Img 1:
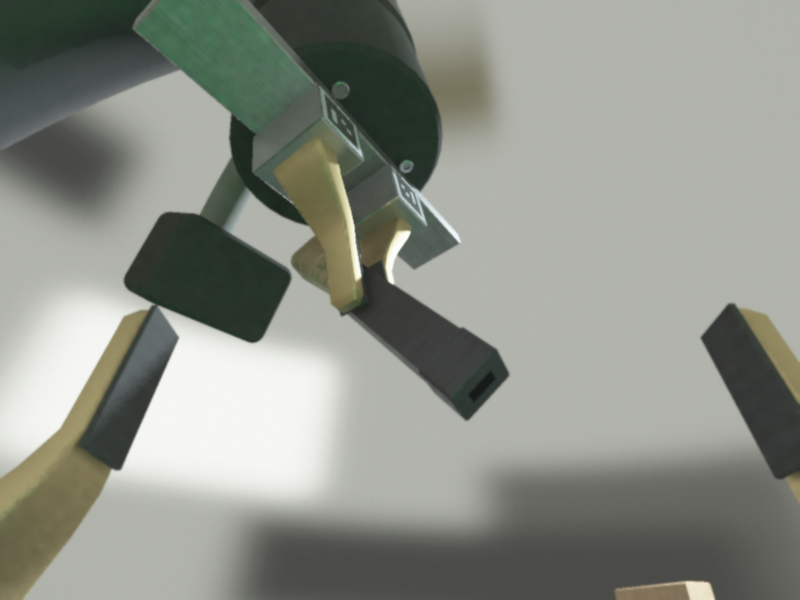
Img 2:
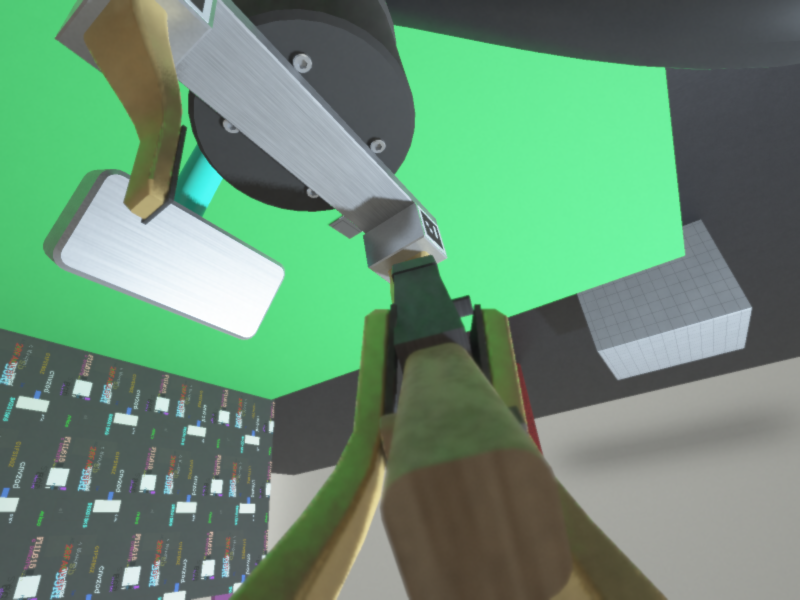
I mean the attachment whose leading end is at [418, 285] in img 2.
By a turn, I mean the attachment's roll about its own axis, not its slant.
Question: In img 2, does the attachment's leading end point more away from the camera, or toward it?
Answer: Away

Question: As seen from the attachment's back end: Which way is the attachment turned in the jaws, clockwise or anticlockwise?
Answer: Anticlockwise

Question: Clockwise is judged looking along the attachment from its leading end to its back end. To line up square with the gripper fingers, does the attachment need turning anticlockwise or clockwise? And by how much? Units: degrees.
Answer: Anticlockwise, 14.2°
